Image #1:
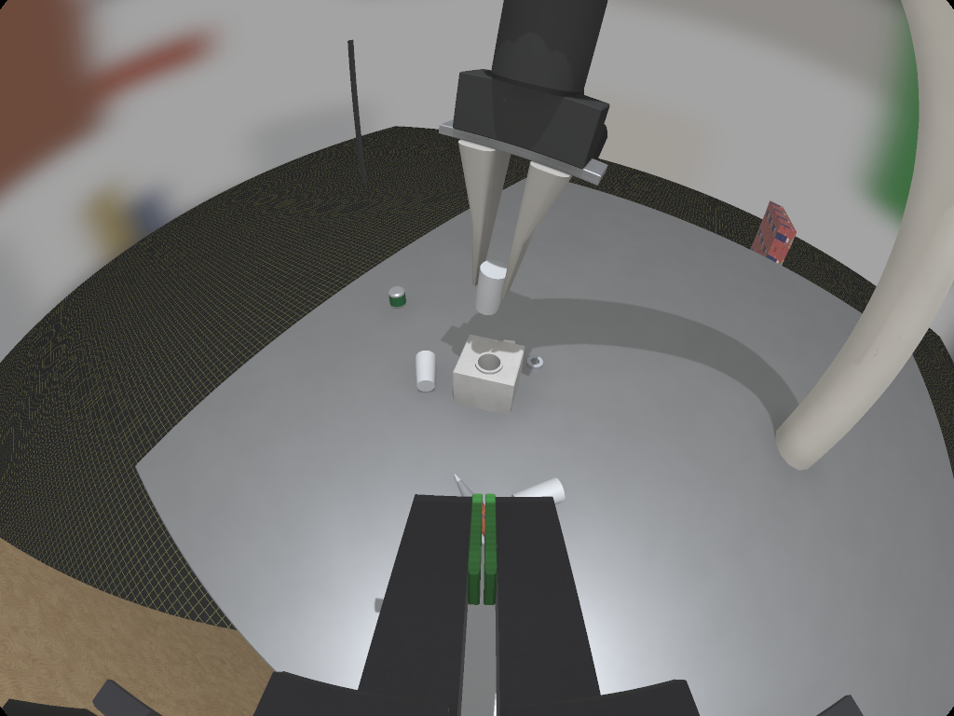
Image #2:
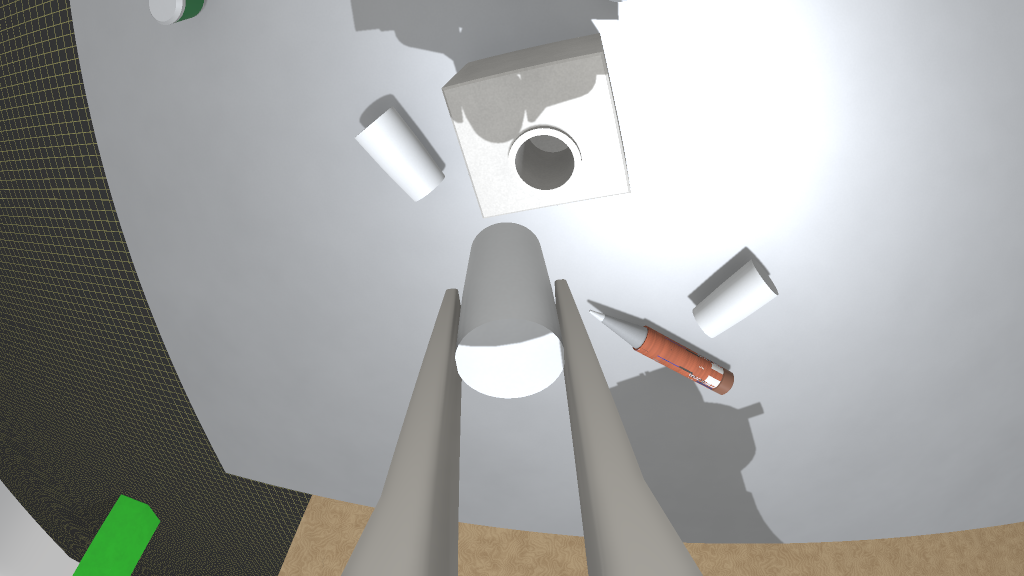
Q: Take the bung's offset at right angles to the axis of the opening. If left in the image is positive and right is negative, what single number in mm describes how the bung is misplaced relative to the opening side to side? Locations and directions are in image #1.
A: +4.5 mm
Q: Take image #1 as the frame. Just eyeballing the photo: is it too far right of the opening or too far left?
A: It's too far left.
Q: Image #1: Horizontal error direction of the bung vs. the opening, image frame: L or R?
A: L
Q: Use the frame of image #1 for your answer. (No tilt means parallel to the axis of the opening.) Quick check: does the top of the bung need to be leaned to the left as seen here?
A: Yes.
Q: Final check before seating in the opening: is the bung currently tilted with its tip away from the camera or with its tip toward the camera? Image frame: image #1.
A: It is tilted with its tip 6° away from the camera.
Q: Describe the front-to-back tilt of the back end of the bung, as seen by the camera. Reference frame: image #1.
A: Leaning toward the camera
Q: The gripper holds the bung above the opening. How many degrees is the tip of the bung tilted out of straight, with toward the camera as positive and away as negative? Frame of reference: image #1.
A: -6°
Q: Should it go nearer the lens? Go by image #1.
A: Yes
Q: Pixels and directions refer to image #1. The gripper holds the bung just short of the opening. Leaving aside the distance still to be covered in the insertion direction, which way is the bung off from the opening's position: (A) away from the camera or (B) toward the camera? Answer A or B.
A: A
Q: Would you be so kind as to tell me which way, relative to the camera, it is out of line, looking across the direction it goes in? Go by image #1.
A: Away from the camera
